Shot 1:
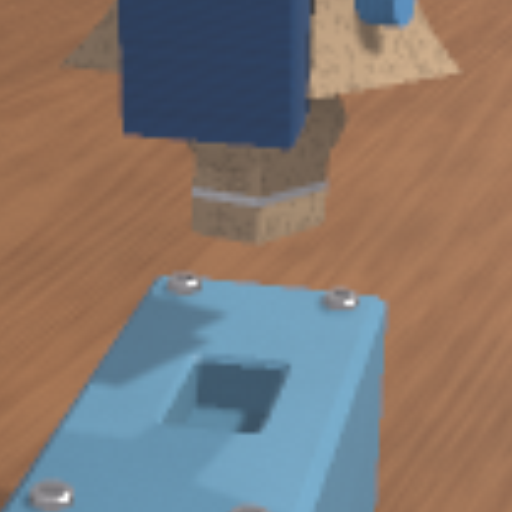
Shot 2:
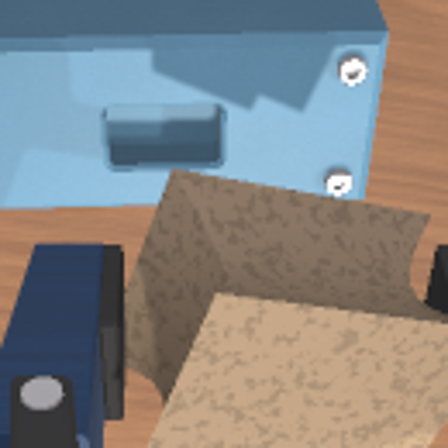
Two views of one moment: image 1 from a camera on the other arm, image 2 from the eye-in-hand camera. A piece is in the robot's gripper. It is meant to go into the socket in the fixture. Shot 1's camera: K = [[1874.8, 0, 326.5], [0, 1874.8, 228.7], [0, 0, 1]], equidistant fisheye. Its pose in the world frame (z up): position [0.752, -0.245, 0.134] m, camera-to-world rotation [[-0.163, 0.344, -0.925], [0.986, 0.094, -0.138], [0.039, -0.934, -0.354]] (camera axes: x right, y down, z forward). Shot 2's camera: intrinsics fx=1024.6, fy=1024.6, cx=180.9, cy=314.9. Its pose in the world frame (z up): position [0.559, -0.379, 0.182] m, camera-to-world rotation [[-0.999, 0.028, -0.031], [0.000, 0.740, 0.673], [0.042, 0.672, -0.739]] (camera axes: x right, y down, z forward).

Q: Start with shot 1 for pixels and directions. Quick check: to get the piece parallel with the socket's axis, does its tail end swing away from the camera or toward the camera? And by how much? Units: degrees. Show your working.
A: Leading end at (258,229)
10 mm back along its center line: (263,147)
If it were straight, that would be at (260,150)
The difference has a component of 4.2 px away from the camera
At about 2.65 px/mm, that's 4.2 / 2.65 = 1.6 mm
Its tail end leans asin(1.6 / 10) = 9° that way, so its leading end points toward the camera
Final answer: toward, 9 degrees
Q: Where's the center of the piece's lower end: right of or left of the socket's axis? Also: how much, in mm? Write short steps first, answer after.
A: Leading end at (258,229), socket at (224,391)
Gap along the axis ≈ 17.3 mm
Pushed straight in, it lands at (255,360)
Its miss has a component of 29.8 px right
Scale that way ≈ 8.24 px/mm
Offset = 29.8 / 8.24 = 3.6 mm
Final answer: right, 3.6 mm
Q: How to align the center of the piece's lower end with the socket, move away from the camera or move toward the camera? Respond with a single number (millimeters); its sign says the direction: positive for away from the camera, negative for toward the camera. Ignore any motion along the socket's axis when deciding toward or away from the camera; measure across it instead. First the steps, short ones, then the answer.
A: Shot 1: leading end at (258,229), socket at (224,391)
Shot 2: leading end at (229,207), socket at (164,137)
Let g be the gap along the axis, d the offset away from shot 1's camera, and s the offset to the right in shot 1
s ≈ 3.6 mm
In shot 1 it looks 19.5 mm out along the axis: 0.9 g + 0.43 d = 19.5
In shot 2 it looks 9.5 mm across the axis (right is positive): 0.99 d + 0.16 s = 9.5
Solving: g = 17.4 mm, d = 9.0 mm
Final answer: -9.0
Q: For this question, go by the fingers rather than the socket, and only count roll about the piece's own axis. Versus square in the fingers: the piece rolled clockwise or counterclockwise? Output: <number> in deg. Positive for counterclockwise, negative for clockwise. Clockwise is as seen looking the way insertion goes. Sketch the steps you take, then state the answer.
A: Across its leading end, its midline runs from (227,224) to (290,234)
Square in the fingers, that would run from (223,226) to (294,232)
So it's rolled about 19° clockwise
Final answer: -19
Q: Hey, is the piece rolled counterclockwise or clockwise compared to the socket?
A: clockwise
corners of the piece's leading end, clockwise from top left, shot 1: (193,233), (260,215), (321,225), (256,245)
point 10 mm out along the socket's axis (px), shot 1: (226,314)
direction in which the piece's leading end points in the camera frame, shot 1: [-0.07, 0.98, 0.20]
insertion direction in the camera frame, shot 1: [-0.04, 0.93, 0.35]
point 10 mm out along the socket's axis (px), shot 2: (166,172)
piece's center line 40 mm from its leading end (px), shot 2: (305,391)
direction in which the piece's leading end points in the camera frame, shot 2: [-0.20, -0.66, 0.72]
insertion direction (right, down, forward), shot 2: [-0.04, -0.67, 0.74]
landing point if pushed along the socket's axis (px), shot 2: (221,145)
